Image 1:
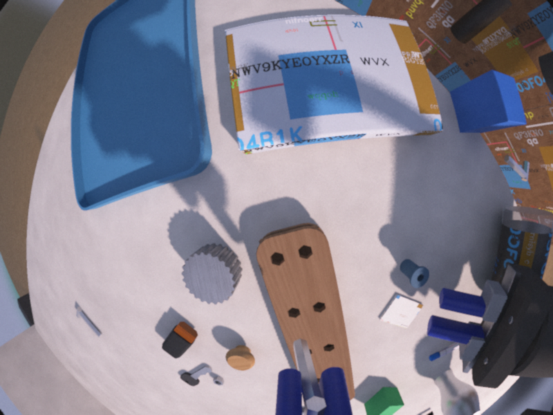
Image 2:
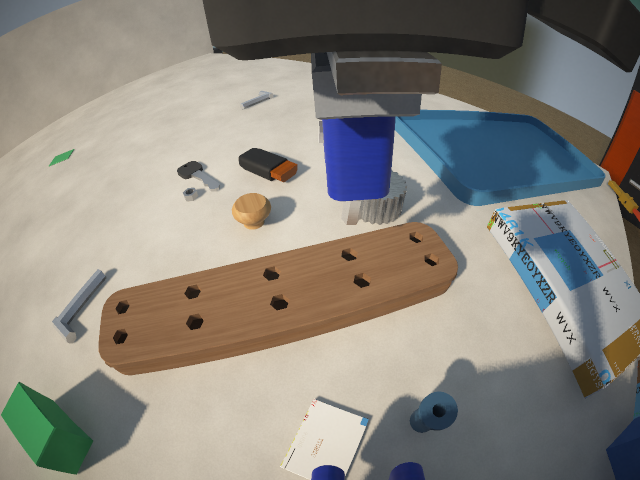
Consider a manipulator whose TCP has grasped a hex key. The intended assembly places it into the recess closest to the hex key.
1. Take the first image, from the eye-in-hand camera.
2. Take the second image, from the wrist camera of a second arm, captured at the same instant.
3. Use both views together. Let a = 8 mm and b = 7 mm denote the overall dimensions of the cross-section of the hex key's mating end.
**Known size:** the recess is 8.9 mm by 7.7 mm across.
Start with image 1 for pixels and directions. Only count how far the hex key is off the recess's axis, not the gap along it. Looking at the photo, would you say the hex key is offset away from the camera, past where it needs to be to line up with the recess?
Yes

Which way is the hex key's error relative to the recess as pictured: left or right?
Right

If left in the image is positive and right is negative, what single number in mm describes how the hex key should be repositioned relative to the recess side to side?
+3 mm

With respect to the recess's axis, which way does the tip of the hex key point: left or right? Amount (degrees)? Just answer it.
Left, 7°

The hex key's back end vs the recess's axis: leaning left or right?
Right

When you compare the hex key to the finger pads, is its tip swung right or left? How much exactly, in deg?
Left, 6°

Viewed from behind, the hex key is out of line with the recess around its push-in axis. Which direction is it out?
Clockwise

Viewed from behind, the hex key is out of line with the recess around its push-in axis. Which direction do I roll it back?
Counterclockwise

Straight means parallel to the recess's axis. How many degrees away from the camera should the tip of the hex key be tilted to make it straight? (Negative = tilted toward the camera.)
-2°

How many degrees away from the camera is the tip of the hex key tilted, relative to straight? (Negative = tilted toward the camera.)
2°
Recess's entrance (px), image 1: (293, 312)
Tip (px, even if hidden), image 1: (299, 343)
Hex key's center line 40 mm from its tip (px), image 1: (313, 402)
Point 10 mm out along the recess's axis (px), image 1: (293, 322)
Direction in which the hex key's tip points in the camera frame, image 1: [-0.05, -0.10, 0.99]
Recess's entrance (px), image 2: (349, 254)
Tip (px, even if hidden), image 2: (350, 219)
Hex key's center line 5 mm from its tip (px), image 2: (351, 211)
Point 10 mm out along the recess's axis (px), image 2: (350, 240)
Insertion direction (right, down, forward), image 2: [0.00, 0.69, 0.73]
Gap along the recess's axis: 27 mm
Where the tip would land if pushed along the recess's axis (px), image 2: (346, 260)
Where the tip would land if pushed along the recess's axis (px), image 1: (299, 315)

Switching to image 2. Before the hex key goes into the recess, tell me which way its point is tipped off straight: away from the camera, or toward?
Away

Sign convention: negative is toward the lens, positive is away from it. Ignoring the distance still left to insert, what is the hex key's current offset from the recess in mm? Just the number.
-4

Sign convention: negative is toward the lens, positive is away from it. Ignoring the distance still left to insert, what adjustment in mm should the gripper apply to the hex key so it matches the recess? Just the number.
4
